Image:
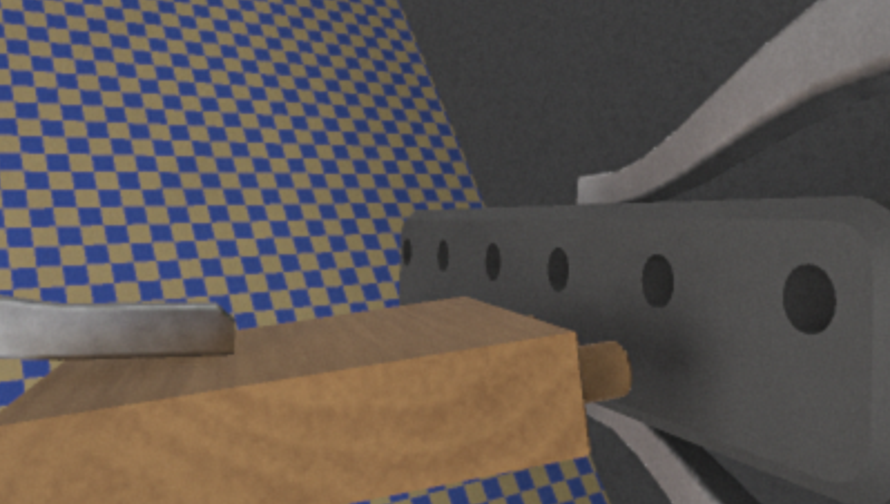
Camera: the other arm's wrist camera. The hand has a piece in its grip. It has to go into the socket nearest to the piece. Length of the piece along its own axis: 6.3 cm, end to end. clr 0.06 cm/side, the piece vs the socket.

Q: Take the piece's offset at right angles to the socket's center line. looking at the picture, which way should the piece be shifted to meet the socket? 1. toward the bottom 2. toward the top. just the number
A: 2
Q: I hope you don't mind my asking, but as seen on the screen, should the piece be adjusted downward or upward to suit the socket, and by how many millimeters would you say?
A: Upward, 7.0 mm
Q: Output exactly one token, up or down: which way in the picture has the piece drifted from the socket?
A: down
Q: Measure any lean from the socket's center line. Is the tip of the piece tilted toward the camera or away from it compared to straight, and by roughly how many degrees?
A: Toward the camera, 8°
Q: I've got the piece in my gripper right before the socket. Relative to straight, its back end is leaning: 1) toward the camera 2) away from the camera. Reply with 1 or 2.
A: 2
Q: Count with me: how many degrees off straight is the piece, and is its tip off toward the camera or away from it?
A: 8 degrees, toward the camera.
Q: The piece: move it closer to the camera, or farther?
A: Closer
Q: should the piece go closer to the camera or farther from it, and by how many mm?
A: closer to the camera, 13.0 mm
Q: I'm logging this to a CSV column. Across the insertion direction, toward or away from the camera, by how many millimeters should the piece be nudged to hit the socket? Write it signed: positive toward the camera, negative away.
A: 13.0
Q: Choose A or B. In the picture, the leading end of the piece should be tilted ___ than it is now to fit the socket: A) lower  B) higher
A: A
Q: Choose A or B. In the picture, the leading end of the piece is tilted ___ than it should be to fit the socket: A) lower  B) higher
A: B
